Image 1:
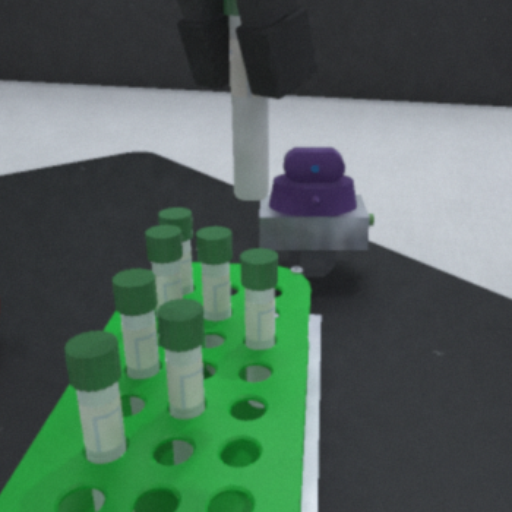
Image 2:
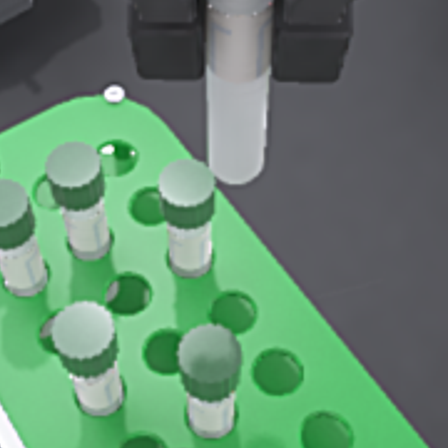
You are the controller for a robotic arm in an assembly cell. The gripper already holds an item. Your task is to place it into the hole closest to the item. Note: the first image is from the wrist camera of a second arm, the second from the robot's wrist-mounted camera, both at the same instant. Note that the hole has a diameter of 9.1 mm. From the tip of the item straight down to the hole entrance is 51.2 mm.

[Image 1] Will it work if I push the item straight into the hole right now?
Yes. It's lined up and straight, so push it straight in.
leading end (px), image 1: (251, 195)
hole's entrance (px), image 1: (254, 370)
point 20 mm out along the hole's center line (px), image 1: (253, 307)
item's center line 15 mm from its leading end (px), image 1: (250, 134)
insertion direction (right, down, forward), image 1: [-0.03, 0.92, 0.39]
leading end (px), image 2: (235, 163)
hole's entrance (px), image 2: (232, 312)
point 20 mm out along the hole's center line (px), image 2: (233, 263)
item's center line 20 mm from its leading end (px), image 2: (237, 79)
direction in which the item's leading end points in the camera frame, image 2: [0.04, 0.53, 0.84]
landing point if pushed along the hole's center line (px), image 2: (231, 311)
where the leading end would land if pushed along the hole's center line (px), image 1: (254, 370)
